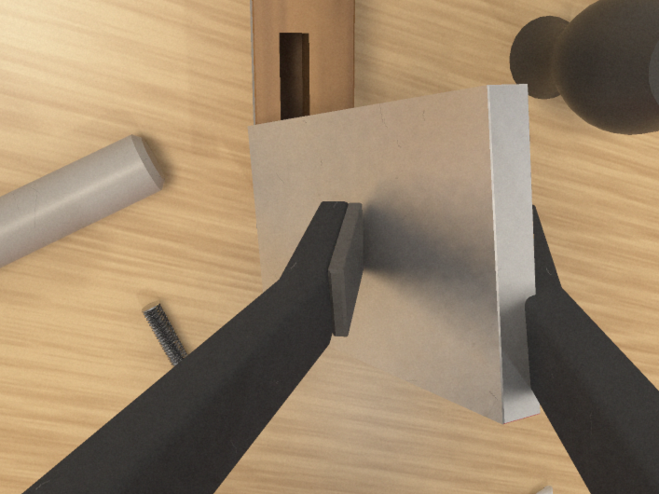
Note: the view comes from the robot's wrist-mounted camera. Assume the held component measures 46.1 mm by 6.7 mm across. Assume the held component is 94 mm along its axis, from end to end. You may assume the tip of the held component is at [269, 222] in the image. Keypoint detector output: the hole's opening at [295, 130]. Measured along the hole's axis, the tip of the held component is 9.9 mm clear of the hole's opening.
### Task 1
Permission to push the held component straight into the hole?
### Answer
Not yet. Swing the held component's rear end 20.7° to the left and 8.8° toward the bottom of the picture, pivoting on its tip. Twist it 2.2° clockwise, as seen from its rear end. Shift the held component 7.3 mm to the right and 20.6 mm toward the top of the picture. Then slide it straight in.
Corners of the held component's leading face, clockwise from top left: [247, 126], [274, 124], [290, 313], [265, 317]
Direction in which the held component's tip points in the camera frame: [-0.49, -0.10, 0.87]
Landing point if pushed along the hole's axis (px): [269, 213]
